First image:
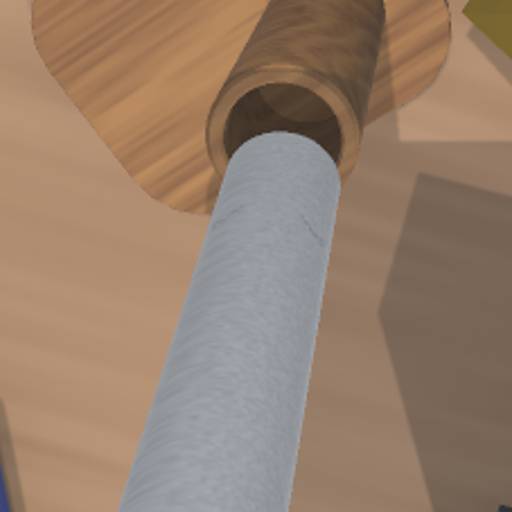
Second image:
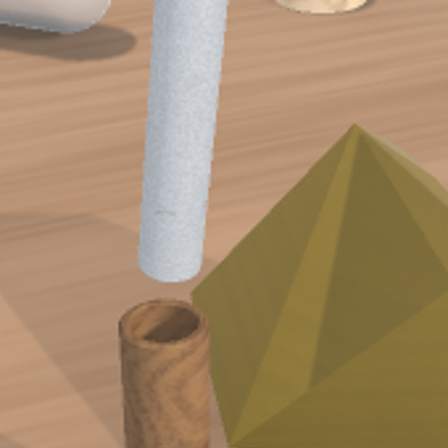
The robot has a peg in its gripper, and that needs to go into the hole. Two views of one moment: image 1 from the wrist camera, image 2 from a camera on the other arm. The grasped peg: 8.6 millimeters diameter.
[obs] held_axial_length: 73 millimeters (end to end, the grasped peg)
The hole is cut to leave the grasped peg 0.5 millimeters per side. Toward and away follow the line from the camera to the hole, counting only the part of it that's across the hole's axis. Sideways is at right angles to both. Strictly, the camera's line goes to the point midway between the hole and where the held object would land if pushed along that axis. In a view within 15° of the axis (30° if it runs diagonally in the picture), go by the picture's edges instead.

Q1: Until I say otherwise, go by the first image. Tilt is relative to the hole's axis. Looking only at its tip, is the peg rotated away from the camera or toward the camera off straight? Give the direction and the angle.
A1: Toward the camera, 8°
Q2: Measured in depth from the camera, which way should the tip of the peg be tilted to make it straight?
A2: Away from the camera
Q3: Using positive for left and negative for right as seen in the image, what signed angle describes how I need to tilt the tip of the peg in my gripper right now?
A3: -3°
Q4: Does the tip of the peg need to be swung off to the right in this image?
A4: Yes.
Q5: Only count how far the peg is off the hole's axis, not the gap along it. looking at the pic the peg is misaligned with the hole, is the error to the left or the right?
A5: to the right
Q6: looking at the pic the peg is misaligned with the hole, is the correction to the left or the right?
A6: to the left
